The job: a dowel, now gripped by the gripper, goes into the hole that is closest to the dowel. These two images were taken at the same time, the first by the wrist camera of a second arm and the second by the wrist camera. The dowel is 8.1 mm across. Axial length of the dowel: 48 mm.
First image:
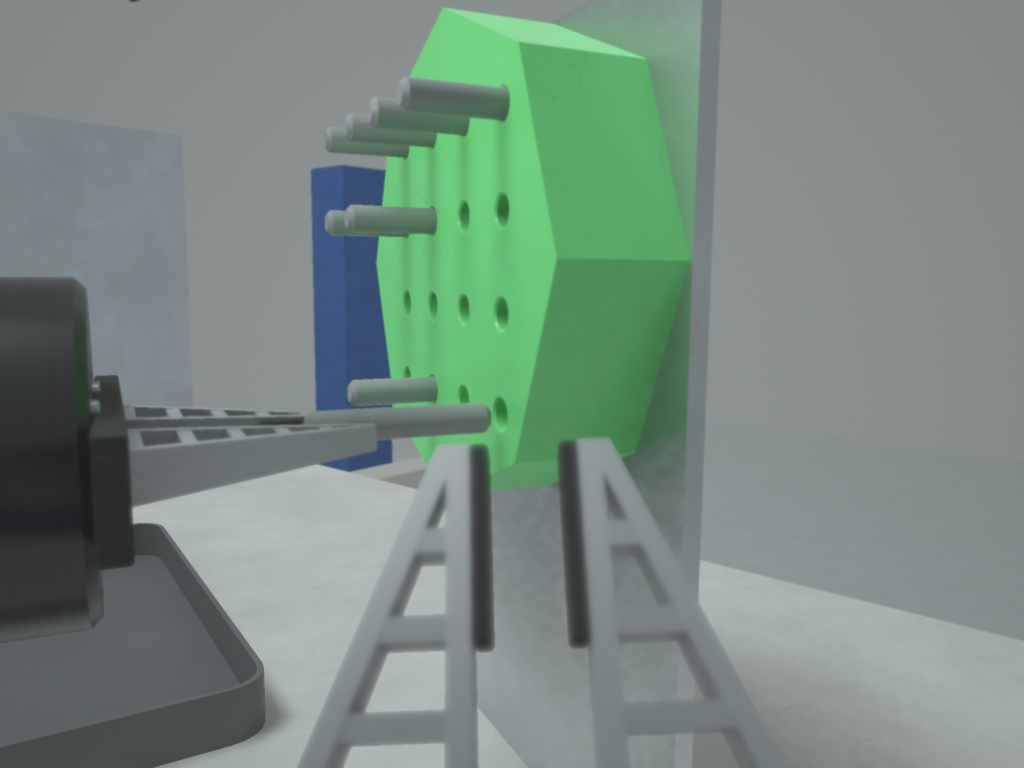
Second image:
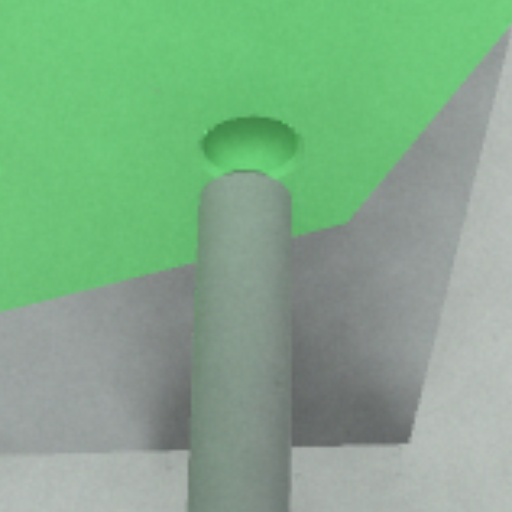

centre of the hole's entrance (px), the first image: (500, 414)
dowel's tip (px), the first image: (488, 417)
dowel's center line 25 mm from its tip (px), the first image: (395, 423)
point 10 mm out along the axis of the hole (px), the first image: (465, 416)
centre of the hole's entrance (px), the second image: (250, 151)
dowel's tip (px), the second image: (245, 187)
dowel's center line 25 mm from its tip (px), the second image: (240, 449)
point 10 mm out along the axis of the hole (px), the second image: (254, 248)
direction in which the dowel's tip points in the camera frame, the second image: [0.03, -0.91, 0.42]
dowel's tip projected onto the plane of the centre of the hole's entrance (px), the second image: (244, 156)
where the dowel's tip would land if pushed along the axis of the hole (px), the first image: (499, 416)
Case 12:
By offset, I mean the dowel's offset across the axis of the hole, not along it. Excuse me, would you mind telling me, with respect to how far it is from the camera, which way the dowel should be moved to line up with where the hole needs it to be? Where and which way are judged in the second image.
Nearer the camera
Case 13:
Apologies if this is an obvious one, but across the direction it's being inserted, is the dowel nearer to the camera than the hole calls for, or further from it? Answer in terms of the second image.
further
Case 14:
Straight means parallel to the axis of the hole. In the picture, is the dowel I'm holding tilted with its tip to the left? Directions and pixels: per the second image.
No
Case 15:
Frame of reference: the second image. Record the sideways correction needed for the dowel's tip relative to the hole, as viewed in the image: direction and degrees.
Left, 3°
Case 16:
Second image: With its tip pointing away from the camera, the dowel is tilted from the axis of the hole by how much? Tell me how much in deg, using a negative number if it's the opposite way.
0
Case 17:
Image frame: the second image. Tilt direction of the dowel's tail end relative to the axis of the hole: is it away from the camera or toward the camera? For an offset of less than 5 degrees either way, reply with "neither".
neither
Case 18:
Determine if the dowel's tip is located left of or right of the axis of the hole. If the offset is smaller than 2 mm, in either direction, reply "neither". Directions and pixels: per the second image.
neither
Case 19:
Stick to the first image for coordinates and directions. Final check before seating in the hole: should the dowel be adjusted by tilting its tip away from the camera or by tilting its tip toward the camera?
It should be adjusted by tilting its tip 3° away from the camera.
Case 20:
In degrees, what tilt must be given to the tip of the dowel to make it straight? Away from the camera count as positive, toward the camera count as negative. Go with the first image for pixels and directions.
+3°
